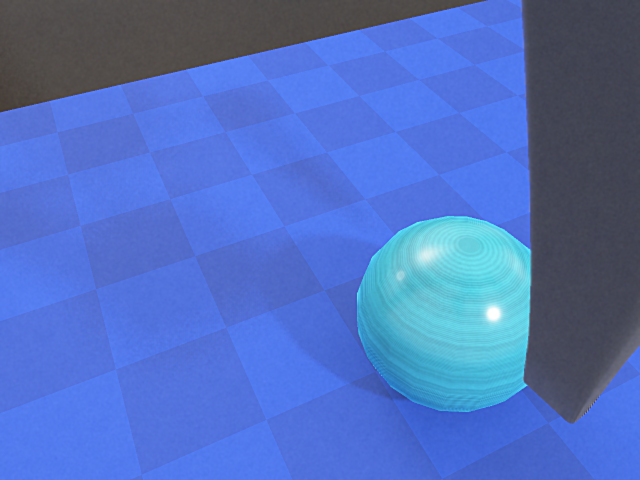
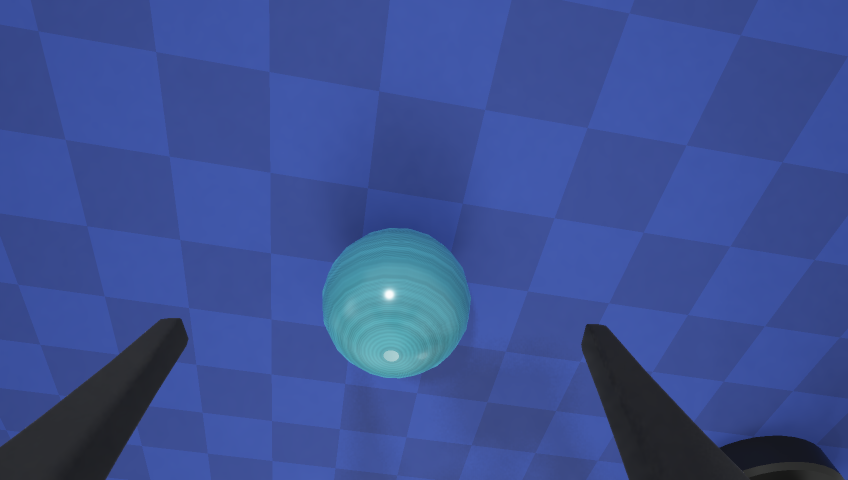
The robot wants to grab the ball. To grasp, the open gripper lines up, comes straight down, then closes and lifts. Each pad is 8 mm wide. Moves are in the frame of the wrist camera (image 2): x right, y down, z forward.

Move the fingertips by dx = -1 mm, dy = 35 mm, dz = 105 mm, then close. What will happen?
A finger catches its edge, and pushes it aside.
